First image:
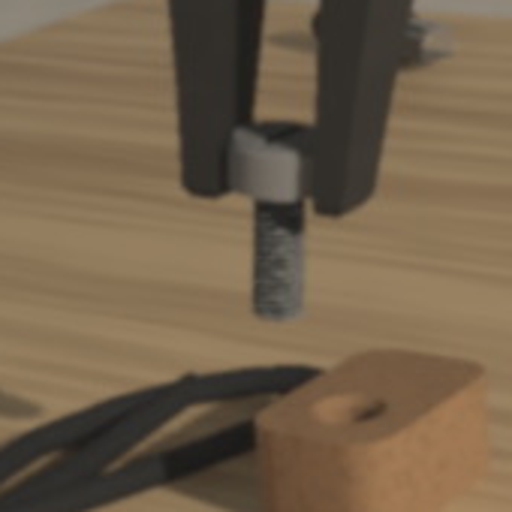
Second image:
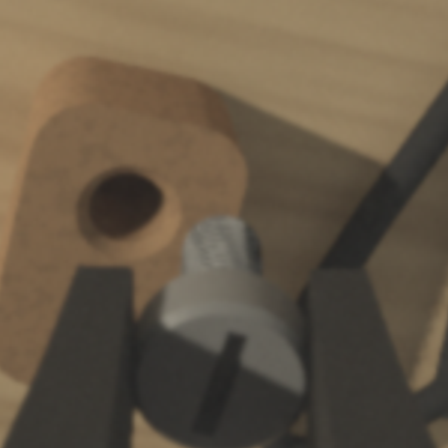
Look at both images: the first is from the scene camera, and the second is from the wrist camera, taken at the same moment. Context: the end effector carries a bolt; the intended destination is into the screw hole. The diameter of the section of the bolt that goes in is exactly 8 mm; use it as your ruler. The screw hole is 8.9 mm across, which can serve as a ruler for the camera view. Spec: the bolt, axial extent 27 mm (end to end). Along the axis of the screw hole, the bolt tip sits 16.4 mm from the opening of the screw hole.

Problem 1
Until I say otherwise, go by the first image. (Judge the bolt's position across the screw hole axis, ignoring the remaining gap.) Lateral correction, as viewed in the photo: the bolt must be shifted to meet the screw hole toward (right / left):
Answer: Right
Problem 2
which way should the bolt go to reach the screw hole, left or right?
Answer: right
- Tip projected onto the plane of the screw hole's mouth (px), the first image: (287, 414)
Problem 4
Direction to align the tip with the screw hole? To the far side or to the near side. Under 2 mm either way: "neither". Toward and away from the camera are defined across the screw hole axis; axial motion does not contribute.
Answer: neither
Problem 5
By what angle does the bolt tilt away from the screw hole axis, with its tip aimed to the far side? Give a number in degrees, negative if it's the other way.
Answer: +4.1
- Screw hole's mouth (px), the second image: (128, 213)
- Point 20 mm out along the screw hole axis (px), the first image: (338, 283)
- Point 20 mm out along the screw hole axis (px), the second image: (137, 298)
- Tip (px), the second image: (222, 249)
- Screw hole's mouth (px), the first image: (348, 409)
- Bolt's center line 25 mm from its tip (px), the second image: (220, 372)
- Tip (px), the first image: (278, 312)
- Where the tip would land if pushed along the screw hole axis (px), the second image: (205, 183)
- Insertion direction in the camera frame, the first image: [0.07, 0.89, 0.46]
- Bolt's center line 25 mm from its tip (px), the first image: (280, 150)
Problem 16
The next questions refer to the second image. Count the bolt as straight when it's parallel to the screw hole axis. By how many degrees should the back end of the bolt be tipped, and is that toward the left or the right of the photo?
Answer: 6.3°, toward the right.
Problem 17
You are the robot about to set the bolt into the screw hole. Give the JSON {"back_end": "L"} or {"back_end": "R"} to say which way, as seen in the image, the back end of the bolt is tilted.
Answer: {"back_end": "L"}
